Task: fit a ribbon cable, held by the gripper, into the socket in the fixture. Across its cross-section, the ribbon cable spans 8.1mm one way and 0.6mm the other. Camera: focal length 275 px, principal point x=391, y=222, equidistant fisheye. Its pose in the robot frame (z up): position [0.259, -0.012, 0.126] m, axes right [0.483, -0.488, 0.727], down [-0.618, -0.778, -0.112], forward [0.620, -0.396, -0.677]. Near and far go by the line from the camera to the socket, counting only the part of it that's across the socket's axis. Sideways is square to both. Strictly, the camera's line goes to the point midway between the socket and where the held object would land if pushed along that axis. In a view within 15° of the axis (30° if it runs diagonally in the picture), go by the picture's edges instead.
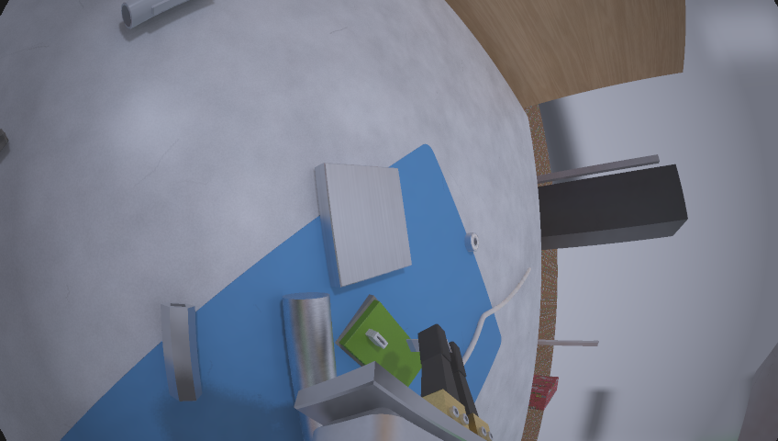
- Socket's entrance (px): x=381, y=340
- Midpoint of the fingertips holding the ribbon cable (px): x=439, y=341
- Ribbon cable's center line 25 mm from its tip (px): x=446, y=345
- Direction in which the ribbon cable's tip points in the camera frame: [-0.69, 0.28, 0.67]
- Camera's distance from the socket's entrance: 15.9 cm
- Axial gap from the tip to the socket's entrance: 13.7 mm

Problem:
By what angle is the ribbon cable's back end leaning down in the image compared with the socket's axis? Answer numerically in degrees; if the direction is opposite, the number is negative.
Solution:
-14

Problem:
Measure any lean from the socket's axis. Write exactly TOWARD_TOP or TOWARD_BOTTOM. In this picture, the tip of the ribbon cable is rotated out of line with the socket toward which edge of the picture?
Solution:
TOWARD_BOTTOM

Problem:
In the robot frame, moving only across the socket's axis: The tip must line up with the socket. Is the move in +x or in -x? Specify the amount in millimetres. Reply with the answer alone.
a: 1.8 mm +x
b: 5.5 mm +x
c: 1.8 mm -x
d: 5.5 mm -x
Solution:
d

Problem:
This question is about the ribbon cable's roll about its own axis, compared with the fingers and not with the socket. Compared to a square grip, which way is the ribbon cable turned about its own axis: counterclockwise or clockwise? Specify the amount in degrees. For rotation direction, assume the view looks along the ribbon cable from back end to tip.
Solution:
Clockwise, 24°

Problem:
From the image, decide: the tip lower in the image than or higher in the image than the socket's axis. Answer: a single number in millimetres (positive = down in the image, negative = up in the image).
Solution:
-3.6

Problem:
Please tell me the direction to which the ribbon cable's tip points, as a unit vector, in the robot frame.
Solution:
[-0.09, -0.14, -0.99]

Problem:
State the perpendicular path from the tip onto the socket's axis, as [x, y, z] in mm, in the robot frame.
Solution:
[-5.5, 5.7, -0.7]

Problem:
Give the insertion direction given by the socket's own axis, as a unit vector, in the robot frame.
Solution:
[0.13, 0.00, -0.99]

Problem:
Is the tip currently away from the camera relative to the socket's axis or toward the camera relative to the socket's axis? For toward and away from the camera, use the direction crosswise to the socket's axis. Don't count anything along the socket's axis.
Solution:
Away

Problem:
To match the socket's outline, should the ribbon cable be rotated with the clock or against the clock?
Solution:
against

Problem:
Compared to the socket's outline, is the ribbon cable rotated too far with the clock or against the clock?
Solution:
with
